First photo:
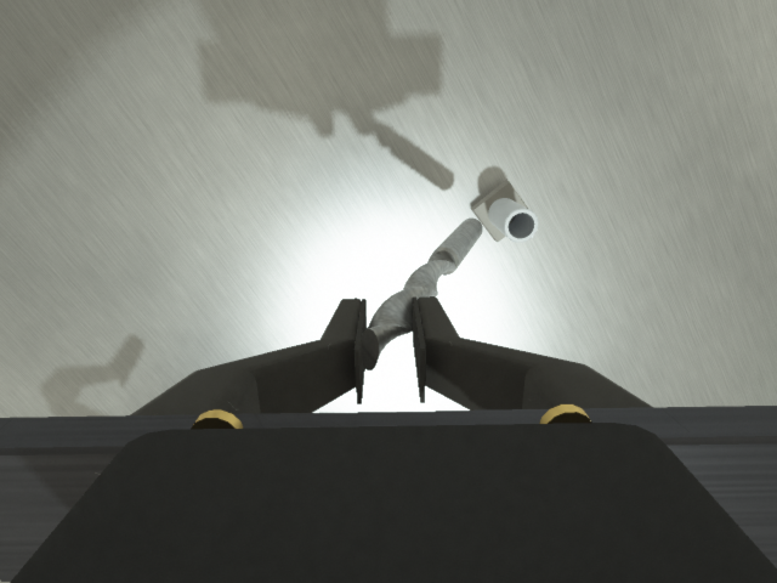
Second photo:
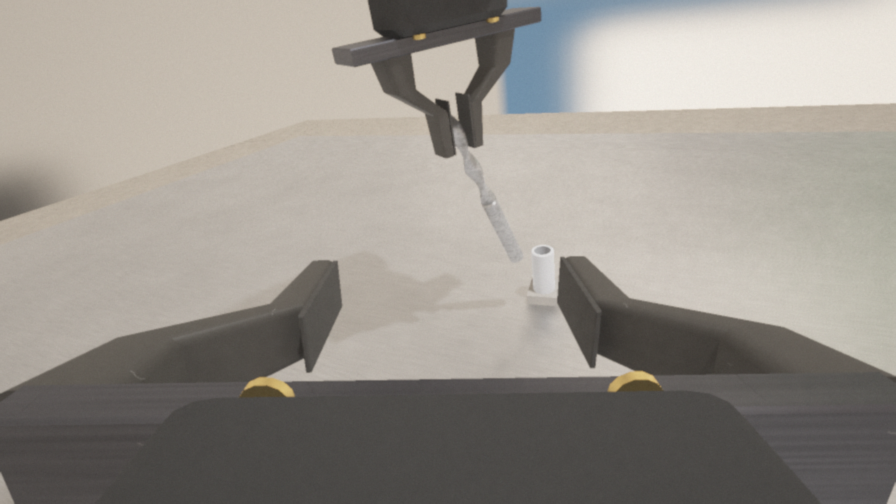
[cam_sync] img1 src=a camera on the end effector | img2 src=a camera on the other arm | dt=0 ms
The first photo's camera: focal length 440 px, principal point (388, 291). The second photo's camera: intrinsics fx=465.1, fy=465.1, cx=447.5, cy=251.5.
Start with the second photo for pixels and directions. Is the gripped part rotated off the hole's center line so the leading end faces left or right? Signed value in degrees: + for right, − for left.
15.0
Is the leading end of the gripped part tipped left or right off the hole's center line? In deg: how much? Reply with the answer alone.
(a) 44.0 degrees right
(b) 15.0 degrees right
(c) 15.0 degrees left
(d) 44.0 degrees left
b
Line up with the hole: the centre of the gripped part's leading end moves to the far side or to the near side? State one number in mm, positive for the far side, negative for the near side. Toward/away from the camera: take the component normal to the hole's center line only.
12.5
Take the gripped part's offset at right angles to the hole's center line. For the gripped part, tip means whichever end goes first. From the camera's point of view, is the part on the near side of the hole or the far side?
The near side.
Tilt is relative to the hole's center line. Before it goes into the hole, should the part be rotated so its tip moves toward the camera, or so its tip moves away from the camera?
It should be rotated so its tip moves toward the camera.
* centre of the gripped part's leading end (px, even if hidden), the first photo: (471, 228)
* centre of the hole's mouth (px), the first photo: (521, 225)
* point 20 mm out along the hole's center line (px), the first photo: (538, 237)
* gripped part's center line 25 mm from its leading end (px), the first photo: (457, 245)
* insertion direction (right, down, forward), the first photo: [0.00, -0.34, 0.94]
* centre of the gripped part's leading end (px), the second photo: (517, 258)
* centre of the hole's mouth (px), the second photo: (542, 250)
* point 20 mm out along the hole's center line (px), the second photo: (541, 220)
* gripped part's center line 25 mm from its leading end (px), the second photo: (501, 227)
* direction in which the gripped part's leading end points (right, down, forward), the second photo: [0.41, 0.66, 0.63]
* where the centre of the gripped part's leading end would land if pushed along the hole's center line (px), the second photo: (517, 263)
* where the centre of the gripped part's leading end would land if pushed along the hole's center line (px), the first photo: (470, 226)
